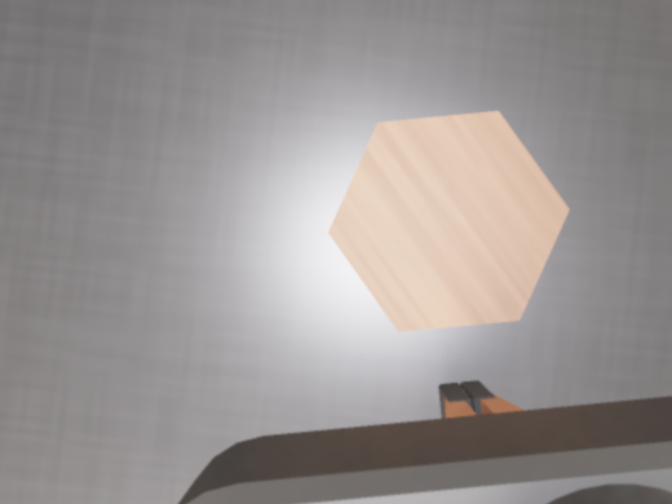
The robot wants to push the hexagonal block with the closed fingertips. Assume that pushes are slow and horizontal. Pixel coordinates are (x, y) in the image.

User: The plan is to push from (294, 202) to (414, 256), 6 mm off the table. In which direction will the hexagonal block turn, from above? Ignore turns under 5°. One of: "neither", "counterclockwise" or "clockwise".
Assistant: counterclockwise
